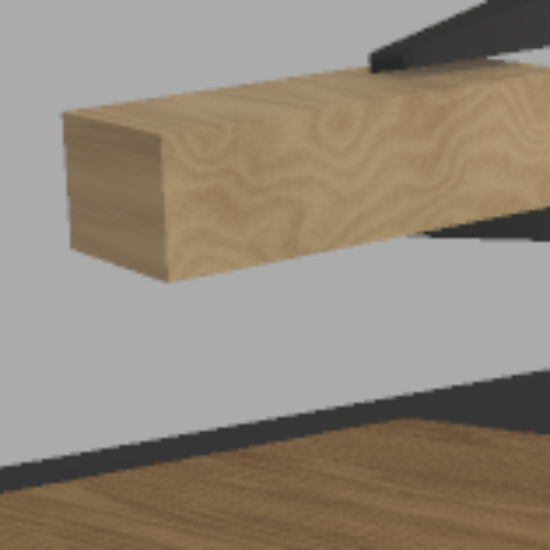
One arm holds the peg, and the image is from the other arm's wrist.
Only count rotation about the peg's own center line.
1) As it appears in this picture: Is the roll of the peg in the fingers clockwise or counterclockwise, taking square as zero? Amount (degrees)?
Clockwise, 9°
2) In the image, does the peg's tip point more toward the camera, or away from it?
Toward
